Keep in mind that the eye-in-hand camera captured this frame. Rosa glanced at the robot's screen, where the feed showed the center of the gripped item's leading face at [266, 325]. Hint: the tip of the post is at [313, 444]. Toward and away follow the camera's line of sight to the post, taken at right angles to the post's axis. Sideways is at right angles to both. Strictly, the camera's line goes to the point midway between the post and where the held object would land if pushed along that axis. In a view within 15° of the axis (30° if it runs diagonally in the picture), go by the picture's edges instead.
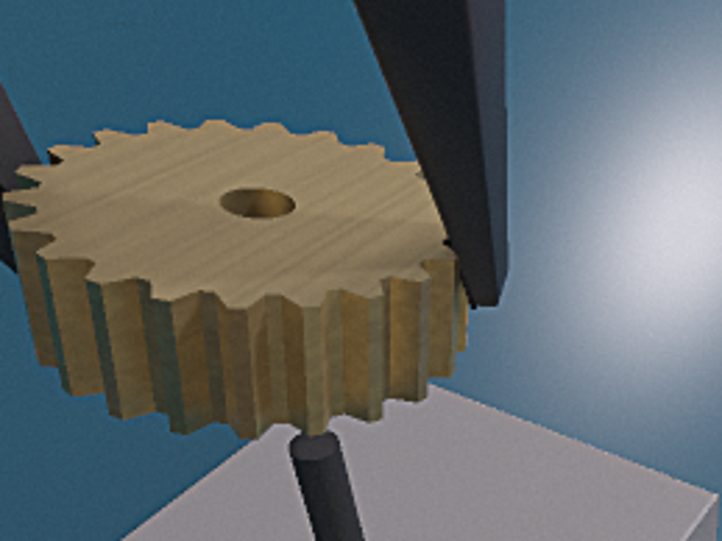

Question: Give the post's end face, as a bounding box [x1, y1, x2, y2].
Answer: [288, 429, 339, 460]
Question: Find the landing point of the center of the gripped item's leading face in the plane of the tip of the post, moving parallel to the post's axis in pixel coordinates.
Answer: [299, 441]
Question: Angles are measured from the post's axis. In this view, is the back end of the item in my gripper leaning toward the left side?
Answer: No
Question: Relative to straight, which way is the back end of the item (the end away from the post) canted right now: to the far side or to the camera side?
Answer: Far side
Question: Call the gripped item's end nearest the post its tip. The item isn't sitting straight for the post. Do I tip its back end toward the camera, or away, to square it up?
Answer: Toward
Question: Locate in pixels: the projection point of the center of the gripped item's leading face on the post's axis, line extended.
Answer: [281, 328]
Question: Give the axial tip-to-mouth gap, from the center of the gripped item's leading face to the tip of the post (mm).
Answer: 17.4 mm
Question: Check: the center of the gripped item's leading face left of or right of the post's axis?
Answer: Left
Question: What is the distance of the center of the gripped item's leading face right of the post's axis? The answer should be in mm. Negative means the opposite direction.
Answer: -1.4
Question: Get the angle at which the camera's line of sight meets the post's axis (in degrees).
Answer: 49°
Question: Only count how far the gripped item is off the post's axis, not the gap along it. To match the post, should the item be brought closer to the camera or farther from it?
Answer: Closer
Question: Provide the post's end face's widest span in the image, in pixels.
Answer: 52 px
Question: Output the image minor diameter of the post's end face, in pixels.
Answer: 30 px
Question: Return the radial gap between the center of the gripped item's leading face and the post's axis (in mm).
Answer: 1.8 mm
